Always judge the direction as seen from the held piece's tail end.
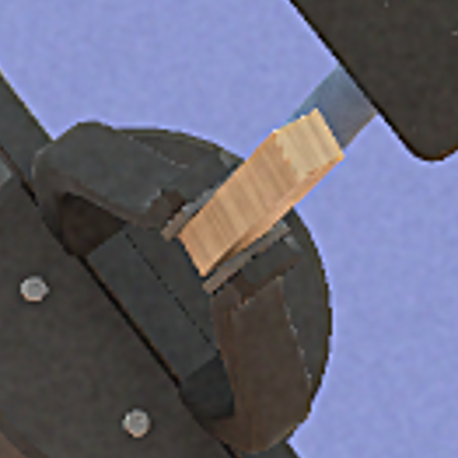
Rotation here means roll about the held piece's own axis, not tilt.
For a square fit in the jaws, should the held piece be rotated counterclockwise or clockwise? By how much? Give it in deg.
Clockwise, 8.9°
